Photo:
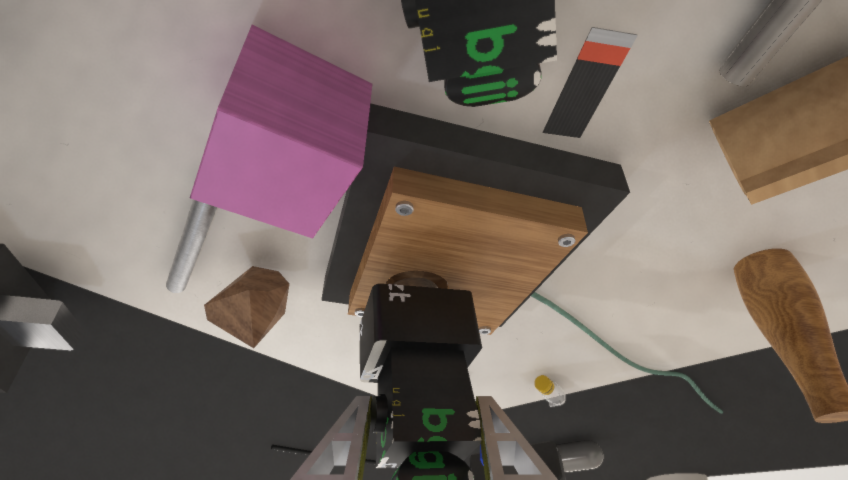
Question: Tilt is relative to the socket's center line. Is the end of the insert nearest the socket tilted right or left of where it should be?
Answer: left
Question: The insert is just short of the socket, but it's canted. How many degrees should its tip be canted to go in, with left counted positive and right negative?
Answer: -5.9°
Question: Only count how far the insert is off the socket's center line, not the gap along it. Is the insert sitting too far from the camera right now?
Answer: Yes
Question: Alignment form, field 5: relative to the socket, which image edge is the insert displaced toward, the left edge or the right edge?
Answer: Left edge
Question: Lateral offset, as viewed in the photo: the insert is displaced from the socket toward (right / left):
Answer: Left
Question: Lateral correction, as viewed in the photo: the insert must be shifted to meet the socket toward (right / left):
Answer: Right
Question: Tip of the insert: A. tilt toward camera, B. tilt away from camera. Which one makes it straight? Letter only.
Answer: A
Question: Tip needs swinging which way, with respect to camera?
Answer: Toward the camera.
